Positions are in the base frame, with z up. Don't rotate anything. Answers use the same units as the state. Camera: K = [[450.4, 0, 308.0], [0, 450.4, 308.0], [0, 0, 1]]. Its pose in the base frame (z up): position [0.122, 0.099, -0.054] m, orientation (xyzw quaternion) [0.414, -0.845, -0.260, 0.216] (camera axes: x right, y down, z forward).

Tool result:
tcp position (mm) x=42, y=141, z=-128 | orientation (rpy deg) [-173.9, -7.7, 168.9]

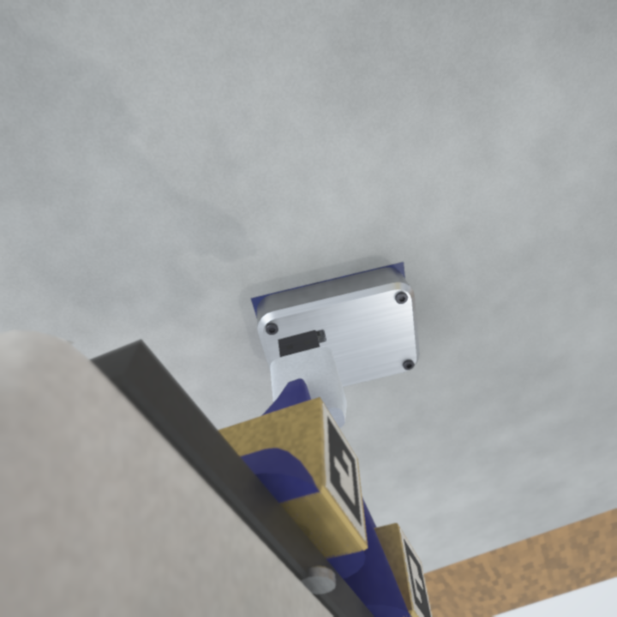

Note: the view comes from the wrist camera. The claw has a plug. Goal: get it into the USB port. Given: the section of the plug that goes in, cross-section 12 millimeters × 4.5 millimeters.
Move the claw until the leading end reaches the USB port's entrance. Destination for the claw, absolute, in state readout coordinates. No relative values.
x=24, y=146, z=-147
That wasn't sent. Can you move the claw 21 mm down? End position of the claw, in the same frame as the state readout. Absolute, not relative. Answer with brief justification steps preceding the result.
Now at x=42, y=141, z=-128
Move by x=0, y=0, z=-21
x: 42 + 0 = 42
y: 141 + 0 = 141
z: -128 - 21 = -149
=> x=42, y=141, z=-149
